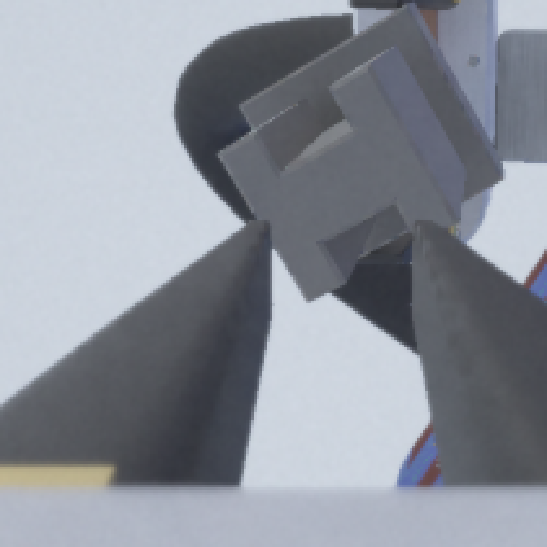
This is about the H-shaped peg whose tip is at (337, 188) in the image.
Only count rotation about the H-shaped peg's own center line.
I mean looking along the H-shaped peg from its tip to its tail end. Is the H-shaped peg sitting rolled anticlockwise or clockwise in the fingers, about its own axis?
Anticlockwise
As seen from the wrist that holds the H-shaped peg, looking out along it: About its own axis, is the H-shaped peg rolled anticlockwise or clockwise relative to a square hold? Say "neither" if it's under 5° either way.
Clockwise
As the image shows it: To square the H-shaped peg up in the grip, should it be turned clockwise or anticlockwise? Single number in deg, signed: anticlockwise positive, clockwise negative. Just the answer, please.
-30
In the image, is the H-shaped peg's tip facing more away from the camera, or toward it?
Toward
